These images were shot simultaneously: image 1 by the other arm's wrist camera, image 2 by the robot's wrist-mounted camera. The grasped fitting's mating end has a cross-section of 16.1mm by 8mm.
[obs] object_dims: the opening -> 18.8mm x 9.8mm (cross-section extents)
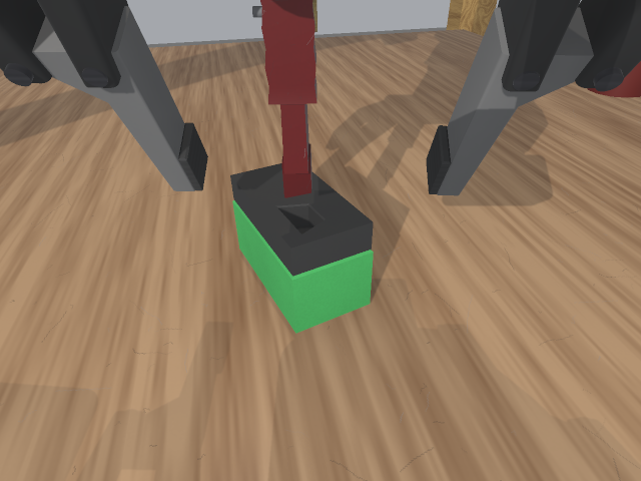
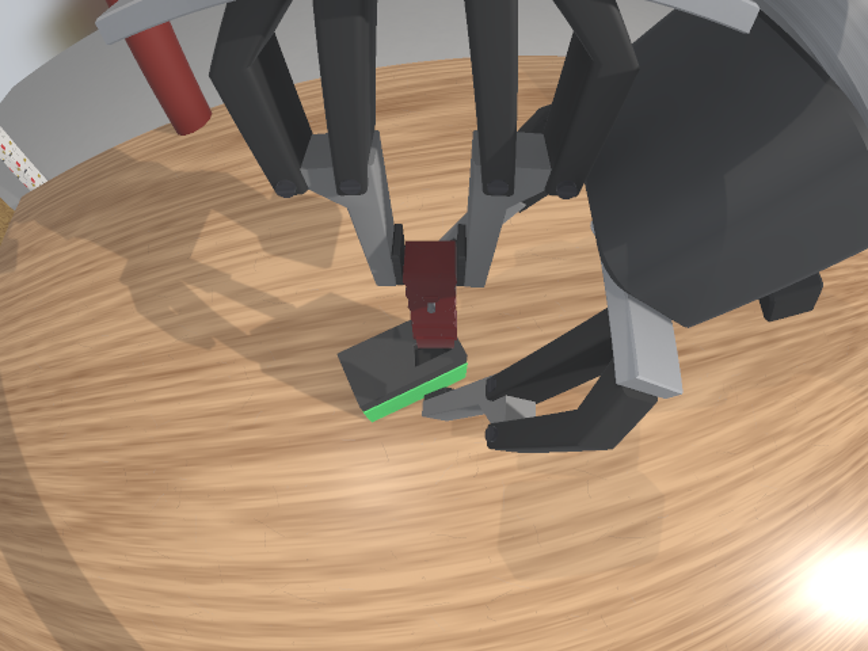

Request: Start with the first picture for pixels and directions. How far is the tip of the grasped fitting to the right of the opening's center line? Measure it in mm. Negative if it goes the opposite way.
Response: -0.8
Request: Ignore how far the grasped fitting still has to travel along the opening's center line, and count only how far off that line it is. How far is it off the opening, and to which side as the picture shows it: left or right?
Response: 0.8 mm to the left
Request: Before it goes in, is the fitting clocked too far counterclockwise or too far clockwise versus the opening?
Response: clockwise
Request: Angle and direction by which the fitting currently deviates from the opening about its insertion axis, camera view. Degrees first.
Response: 28° clockwise
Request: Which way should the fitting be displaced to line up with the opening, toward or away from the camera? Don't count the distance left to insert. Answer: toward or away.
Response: away
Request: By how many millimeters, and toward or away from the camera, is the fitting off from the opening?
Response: 3.8 mm toward the camera.
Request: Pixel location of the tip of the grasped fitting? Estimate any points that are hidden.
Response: (299, 186)
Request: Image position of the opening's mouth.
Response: (302, 215)
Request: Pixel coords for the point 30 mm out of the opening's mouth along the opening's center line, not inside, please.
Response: (298, 128)
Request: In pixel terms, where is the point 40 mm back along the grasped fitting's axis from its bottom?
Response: (291, 46)
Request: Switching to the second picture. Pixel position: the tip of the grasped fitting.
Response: (436, 340)
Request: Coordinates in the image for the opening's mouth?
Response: (428, 349)
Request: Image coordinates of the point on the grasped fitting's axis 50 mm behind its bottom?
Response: (431, 284)
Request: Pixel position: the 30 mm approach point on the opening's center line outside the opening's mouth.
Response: (426, 323)
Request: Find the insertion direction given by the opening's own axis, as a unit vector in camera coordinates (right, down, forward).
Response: [0.03, 0.39, 0.92]
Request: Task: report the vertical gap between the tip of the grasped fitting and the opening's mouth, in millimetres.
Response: 13.0 mm
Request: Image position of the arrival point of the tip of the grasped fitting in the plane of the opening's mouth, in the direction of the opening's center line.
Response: (436, 350)
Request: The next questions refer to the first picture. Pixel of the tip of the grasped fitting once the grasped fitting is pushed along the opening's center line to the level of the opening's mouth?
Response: (300, 221)
